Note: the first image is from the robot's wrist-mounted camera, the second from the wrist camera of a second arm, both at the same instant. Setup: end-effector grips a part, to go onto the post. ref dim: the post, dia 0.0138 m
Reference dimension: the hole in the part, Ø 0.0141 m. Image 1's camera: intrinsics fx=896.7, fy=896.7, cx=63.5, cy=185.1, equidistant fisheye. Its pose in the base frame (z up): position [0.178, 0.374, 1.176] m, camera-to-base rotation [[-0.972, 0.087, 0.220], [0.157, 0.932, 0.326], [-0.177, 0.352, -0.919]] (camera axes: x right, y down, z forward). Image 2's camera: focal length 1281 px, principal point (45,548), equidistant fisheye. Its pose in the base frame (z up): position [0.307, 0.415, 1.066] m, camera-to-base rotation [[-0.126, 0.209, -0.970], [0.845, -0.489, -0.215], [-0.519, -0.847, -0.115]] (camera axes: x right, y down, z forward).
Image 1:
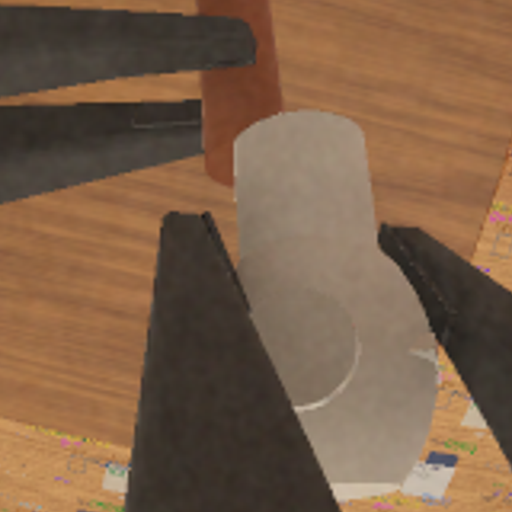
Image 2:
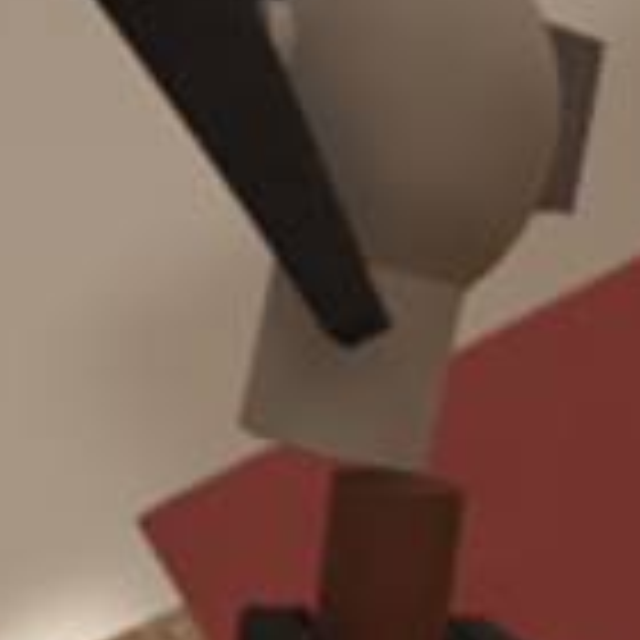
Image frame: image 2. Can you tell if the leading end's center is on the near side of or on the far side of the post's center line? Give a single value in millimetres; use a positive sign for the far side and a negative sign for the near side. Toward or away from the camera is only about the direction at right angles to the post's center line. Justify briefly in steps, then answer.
Image 2: leading end at (329,447), post at (398,481)
Image 1: leading end at (298,144), post at (247,164)
Let g be the gap along the axis, d the offset away from image 2's camera, and s the offset to the right in image 2
s ≈ -7.5 mm
In image 2 it looks 2.6 mm out along the axis: 0.99 g + 0.14 d = 2.6
In image 1 it looks 8.1 mm across the axis (right is positive): 0.99 d - 0.11 s = 8.1
Solving: g = 1.6 mm, d = 7.3 mm
Answer: 7.3
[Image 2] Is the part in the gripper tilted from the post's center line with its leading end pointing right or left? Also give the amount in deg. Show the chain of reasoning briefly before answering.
Leading end at (329,447)
30 mm back along its center line: (391,170)
If it were straight, that would be at (357,164)
The difference has a component of 34.9 px right
At about 9.56 px/mm, that's 34.9 / 9.56 = 3.7 mm
Its rear end leans asin(3.7 / 30) = 7° that way, so its leading end points left
Answer: left, 7 degrees
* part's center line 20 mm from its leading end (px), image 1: (310,266)
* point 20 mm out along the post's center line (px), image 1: (255,274)
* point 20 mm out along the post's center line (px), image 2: (421,281)
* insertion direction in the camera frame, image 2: [-0.08, 0.97, 0.22]
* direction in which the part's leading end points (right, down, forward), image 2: [-0.20, 0.95, 0.24]
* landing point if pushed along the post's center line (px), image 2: (328,462)
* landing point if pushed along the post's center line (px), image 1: (297,135)
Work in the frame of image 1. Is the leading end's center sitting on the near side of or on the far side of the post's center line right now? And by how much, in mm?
near side, 6.4 mm
